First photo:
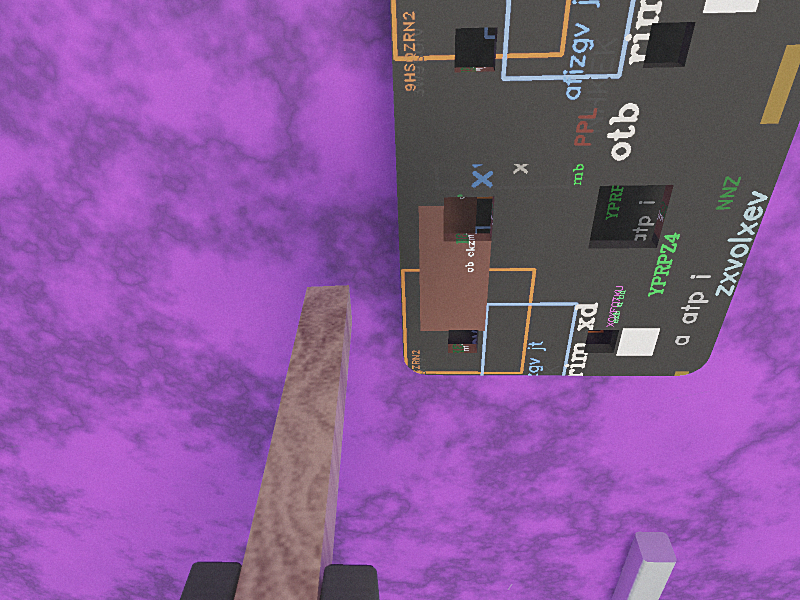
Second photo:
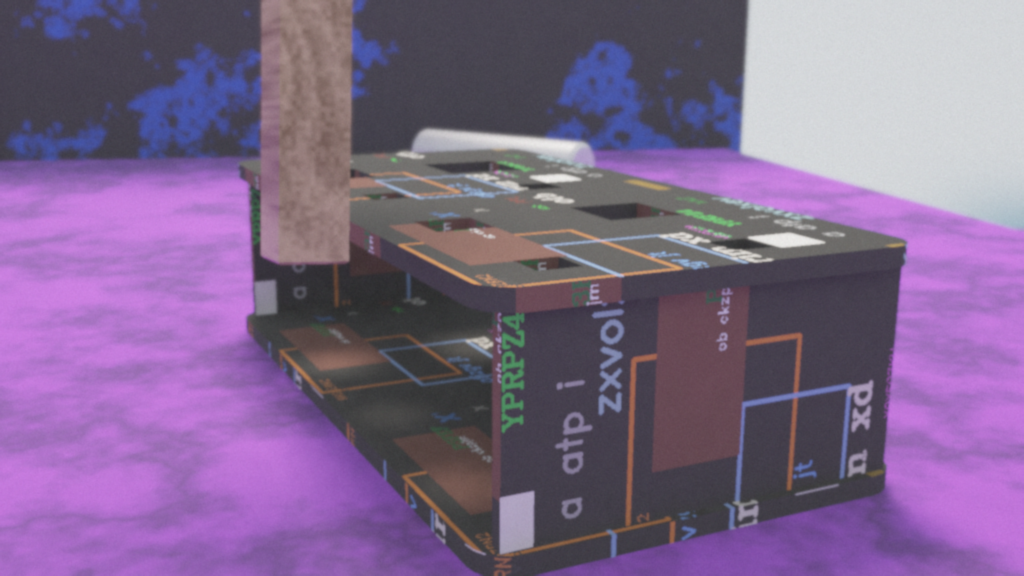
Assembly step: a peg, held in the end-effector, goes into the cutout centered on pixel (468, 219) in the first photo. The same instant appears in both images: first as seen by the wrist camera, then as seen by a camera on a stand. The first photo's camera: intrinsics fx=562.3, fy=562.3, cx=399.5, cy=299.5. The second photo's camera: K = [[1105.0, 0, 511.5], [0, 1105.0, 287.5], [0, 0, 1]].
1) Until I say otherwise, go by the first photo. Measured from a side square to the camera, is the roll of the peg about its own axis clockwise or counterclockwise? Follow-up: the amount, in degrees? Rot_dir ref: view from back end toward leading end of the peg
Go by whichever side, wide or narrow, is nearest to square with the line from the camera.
Counterclockwise, 12.8°
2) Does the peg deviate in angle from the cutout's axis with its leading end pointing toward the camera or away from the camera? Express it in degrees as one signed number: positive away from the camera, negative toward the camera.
5.2
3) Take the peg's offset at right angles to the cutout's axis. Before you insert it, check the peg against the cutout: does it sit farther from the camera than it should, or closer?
Farther
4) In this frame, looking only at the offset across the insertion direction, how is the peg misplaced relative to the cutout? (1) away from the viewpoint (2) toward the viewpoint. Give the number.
1
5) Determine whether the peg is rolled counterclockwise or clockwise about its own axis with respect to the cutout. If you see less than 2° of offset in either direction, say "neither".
neither
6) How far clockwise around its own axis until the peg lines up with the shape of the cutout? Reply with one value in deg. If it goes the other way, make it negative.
0.0
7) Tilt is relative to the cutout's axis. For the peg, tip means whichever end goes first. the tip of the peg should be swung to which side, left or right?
right
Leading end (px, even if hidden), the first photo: x=330, y=303
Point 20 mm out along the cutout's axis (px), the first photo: x=473, y=261
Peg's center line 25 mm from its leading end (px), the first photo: x=321, y=356
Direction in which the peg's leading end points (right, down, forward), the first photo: [-0.03, -0.51, 0.86]
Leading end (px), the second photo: x=304, y=260
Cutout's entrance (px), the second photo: x=453, y=224
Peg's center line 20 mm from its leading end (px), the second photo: x=305, y=136
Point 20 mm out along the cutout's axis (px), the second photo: x=453, y=122
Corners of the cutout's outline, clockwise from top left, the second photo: x=413, y=221, x=469, y=217, x=495, y=227, x=436, y=232
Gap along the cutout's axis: 1 mm
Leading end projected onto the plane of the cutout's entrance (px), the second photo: x=304, y=266
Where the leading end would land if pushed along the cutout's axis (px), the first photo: x=330, y=301
